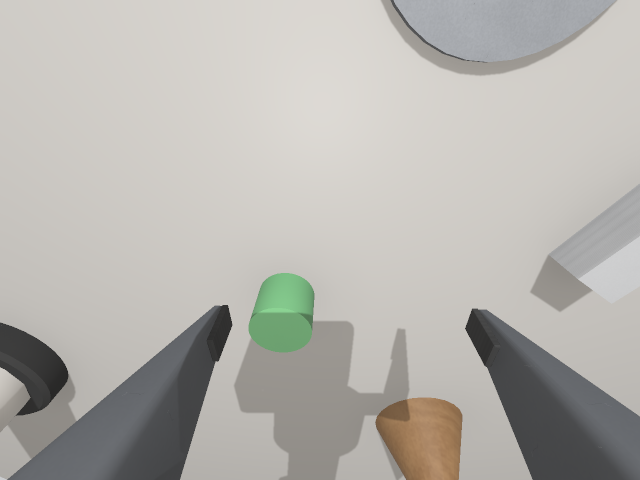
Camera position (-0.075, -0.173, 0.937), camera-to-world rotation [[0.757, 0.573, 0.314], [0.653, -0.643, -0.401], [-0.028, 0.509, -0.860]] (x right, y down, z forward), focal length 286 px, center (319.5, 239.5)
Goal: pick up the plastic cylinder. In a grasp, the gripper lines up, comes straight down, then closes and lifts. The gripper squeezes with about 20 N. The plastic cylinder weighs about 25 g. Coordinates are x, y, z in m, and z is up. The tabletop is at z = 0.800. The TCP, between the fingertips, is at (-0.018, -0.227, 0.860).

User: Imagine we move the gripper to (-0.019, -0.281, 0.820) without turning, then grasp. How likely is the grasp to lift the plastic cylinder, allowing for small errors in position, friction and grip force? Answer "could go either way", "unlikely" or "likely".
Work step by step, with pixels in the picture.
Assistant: Open fingertips: (199, 313) and (353, 315)
Their height above the table: 0.020 m
Way in: clear.
The fingers overlap it by 0.009 m from their tips.
Width at the pads: 0.033 m
Once gripped, the pads press on it head-on.
Weight: about 25 g
Center of mass: (283, 311), 0.004 m horizontally from the middle of where it's gripped
The pads can hold that.
Answer: likely

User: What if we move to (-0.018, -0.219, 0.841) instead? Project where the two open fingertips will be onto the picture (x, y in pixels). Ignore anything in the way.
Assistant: (253, 272) and (463, 274)

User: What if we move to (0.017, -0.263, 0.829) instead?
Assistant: (266, 339) and (424, 341)
